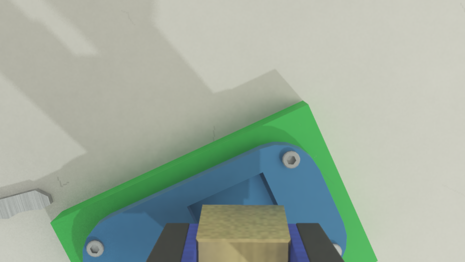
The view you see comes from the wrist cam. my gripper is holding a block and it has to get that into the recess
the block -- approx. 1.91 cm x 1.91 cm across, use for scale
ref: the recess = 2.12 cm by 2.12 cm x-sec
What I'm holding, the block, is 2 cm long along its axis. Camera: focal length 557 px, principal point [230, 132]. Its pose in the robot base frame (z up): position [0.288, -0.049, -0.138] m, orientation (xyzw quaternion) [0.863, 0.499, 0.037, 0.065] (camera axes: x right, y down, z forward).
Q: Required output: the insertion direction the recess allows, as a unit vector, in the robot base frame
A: [0.00, 0.00, -1.00]
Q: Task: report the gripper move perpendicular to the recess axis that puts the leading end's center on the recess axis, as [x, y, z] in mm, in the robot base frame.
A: [-0.9, 0.5, 0.0]
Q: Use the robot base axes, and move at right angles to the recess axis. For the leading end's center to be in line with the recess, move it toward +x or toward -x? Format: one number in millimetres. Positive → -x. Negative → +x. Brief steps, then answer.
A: Move to the right ≈ 0.1 mm, along [0.44, 0.90, 0.00]
Move further from the camera ≈ -1.1 mm, along [0.90, -0.44, 0.00]
x: 0.1 × 0.44 + -1.1 × 0.9 = -0.9 mm
Final answer: 0.9
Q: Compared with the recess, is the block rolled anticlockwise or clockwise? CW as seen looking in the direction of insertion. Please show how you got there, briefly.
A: Across its leading end, its midline runs from [205, 241] to [280, 241]
Matched to the recess, that would run from [208, 256] to [277, 227]
So it's rolled about 25° clockwise
Final answer: Clockwise
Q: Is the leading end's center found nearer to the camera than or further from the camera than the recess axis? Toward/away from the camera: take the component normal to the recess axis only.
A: Further
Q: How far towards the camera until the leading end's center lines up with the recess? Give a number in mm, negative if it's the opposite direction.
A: 1.1
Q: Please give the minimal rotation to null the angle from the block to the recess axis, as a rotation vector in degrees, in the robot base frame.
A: [-3, -4, 0]
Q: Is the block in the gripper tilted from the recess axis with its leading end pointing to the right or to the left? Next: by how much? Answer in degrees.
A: Right, 1 deg
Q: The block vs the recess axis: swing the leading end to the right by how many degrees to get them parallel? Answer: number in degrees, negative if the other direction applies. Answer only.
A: -1
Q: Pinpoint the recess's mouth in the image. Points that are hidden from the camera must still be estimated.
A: [242, 226]
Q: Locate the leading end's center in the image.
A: [242, 241]
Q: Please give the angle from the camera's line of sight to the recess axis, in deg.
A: 18 deg
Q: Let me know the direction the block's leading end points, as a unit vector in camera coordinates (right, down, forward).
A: [0.02, -0.23, 0.97]
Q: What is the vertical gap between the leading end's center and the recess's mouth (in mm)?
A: 8.4 mm
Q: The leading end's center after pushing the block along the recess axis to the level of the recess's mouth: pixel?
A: [242, 230]
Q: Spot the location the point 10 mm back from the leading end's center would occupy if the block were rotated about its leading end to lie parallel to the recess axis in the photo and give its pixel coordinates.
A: [243, 257]
